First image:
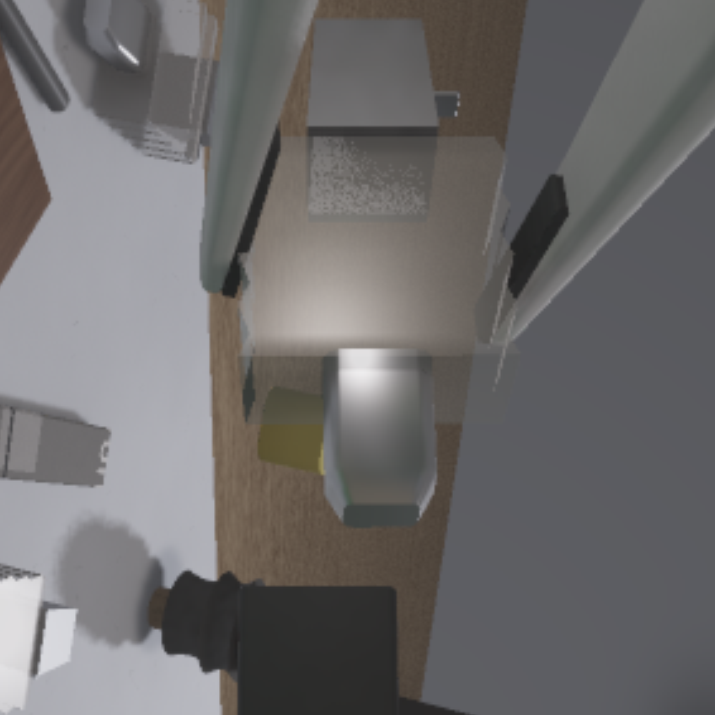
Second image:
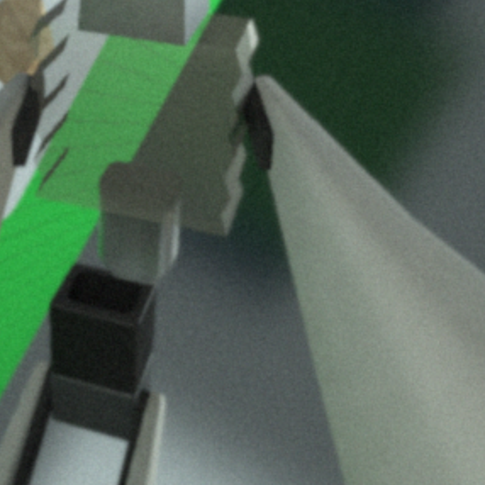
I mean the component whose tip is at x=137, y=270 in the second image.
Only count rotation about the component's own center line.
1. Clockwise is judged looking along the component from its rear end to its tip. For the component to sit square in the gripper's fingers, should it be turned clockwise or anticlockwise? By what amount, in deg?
17° anticlockwise
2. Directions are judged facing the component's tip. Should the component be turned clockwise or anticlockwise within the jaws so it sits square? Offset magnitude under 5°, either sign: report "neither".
Clockwise
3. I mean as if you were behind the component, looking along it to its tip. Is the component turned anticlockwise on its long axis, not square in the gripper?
No
